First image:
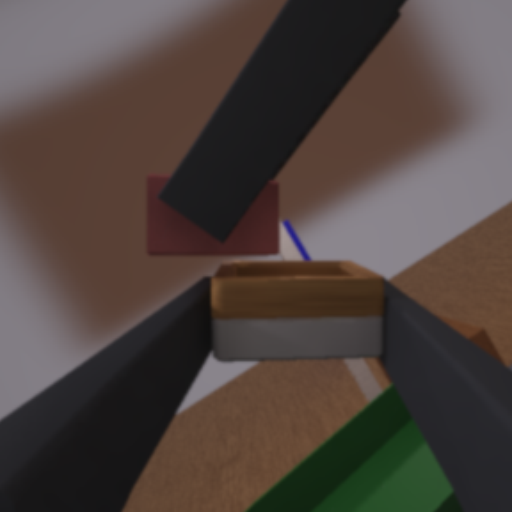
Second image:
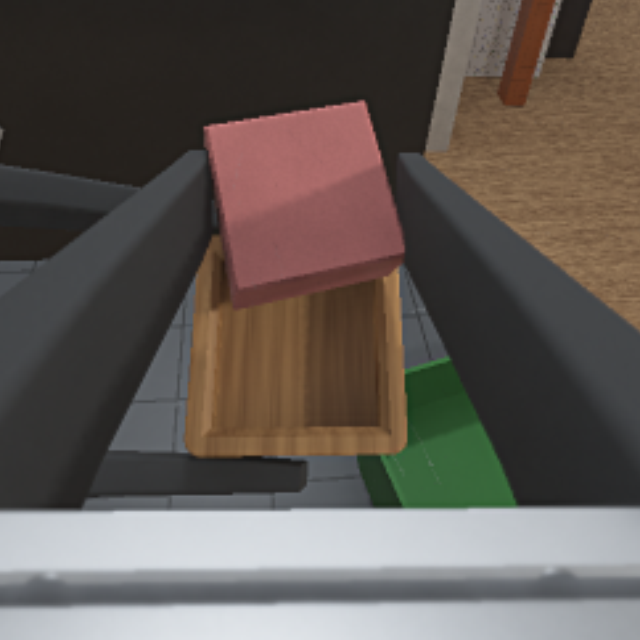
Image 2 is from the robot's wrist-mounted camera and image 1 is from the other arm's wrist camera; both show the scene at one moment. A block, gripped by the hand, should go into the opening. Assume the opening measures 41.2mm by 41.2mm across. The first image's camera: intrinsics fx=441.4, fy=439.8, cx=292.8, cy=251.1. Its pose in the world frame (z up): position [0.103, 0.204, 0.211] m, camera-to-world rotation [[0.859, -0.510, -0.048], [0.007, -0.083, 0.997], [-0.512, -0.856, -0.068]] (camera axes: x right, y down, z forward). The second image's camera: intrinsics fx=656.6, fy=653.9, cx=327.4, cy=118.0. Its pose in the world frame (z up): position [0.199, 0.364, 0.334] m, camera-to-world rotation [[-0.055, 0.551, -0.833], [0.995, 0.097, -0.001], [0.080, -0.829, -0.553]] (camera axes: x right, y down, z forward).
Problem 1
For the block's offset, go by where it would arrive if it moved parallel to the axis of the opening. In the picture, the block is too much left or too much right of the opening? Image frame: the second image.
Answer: Too much left
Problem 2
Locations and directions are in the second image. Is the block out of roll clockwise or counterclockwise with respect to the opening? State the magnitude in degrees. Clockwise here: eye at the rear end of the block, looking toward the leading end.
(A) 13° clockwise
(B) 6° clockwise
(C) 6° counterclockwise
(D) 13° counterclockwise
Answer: D
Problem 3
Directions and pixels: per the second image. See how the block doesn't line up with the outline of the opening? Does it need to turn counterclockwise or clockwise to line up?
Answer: clockwise
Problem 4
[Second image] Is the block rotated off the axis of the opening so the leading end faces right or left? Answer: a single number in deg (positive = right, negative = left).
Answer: -6
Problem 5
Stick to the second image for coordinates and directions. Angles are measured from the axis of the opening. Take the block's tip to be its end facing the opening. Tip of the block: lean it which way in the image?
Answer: Right
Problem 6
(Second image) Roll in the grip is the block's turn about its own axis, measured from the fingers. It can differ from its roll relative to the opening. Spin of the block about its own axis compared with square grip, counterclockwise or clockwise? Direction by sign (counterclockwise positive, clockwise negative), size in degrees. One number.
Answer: 14
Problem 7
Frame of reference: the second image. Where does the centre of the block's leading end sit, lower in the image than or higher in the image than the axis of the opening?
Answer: higher
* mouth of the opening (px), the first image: (292, 267)
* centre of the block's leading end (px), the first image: (207, 255)
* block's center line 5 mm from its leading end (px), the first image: (207, 241)
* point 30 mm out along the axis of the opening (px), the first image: (292, 183)
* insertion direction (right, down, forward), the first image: [0.00, 1.00, 0.08]
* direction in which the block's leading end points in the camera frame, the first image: [0.00, 1.00, -0.01]
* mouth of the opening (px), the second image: (297, 337)
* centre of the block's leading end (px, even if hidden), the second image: (295, 218)
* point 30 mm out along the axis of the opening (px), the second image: (297, 320)
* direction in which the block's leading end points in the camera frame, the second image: [-0.14, 0.42, 0.90]
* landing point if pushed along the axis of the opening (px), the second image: (295, 223)
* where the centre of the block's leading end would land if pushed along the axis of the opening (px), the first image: (207, 269)
